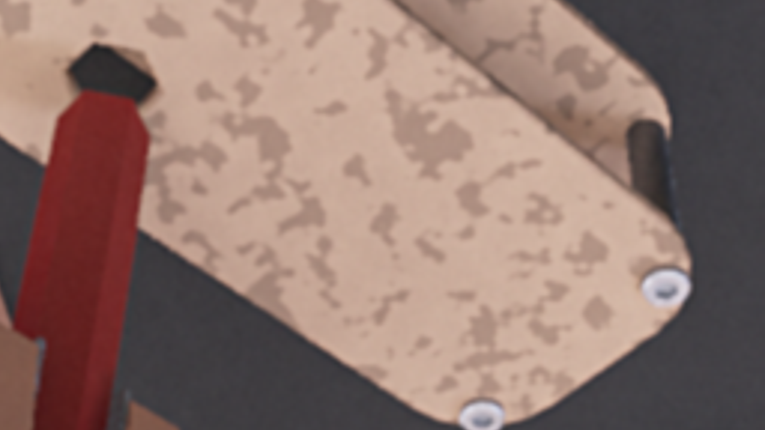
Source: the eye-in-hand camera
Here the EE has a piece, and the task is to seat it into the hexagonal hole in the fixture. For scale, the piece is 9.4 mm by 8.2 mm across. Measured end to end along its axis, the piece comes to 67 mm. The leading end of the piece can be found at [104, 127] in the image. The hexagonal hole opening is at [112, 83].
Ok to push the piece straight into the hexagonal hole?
Yes. It's lined up and straight, so push it straight in.
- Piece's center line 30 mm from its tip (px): [65, 337]
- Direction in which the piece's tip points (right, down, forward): [0.00, -0.74, 0.67]
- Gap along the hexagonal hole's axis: 7.3 mm
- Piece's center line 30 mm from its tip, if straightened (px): [65, 337]
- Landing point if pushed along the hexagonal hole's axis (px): [112, 83]
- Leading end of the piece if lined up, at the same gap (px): [104, 127]
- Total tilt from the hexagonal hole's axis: 0°
